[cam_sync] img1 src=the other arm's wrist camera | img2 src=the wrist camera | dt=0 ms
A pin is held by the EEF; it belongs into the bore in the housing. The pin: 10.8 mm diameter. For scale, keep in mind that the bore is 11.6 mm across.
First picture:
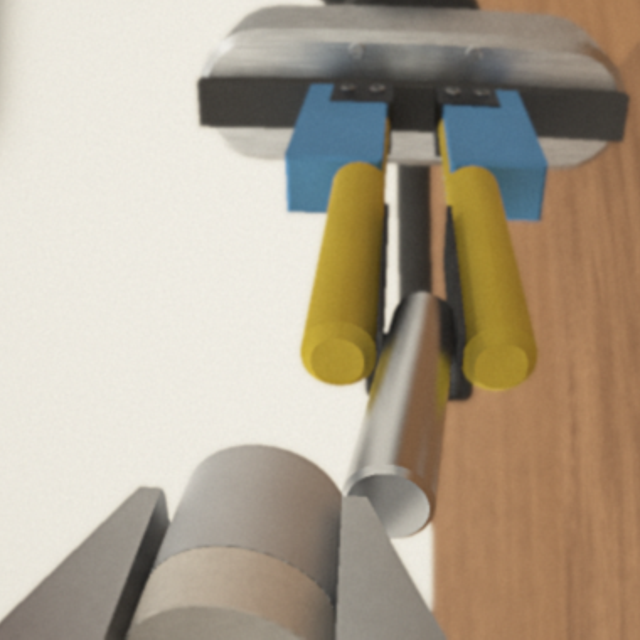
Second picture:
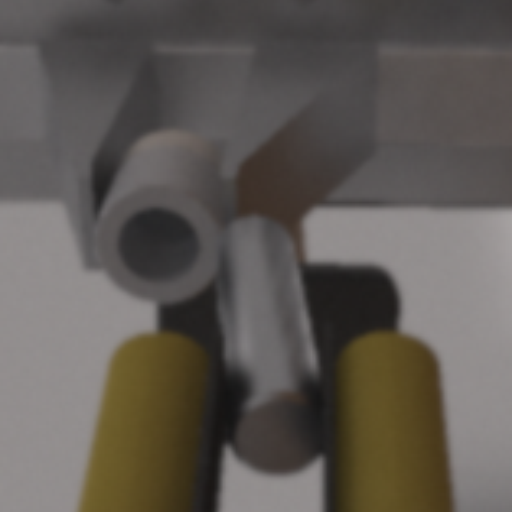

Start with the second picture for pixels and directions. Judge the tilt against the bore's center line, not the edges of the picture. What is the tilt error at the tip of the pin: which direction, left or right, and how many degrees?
Left, 6°
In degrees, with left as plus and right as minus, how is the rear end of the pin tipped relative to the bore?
-6°
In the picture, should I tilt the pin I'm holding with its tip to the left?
No
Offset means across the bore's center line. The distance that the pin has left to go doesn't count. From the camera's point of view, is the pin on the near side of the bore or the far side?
The near side.
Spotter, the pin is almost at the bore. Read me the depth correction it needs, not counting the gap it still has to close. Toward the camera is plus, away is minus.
-3.1 mm
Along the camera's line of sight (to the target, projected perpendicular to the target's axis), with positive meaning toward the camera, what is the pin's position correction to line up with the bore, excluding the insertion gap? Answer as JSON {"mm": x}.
{"mm": -3.1}
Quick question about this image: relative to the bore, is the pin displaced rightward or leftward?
It's displaced rightward.
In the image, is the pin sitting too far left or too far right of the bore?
Right
